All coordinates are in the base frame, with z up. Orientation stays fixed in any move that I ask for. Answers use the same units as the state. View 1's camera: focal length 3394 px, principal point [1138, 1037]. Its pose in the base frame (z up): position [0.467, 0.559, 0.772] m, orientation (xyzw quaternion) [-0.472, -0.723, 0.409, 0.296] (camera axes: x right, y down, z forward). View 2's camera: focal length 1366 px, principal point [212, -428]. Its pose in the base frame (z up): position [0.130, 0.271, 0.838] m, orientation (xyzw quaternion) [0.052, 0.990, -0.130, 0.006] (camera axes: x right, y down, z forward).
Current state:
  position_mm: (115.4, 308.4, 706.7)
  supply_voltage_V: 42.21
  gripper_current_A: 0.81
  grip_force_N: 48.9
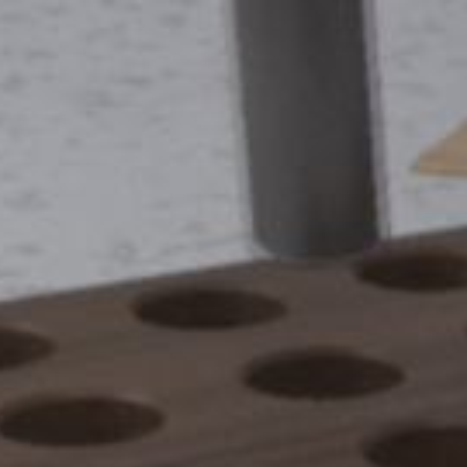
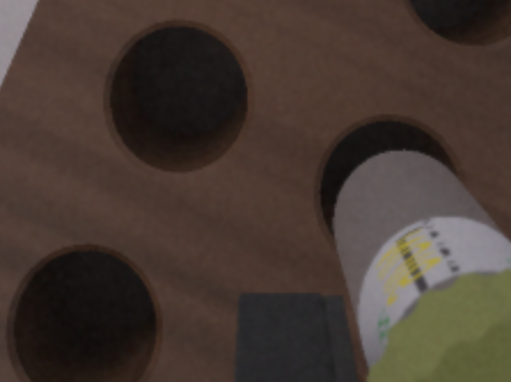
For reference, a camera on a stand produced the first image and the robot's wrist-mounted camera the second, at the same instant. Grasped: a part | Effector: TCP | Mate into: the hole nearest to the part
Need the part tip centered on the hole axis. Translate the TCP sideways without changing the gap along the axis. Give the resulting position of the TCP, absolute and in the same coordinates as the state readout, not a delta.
(115.3, 307.9, 706.7)
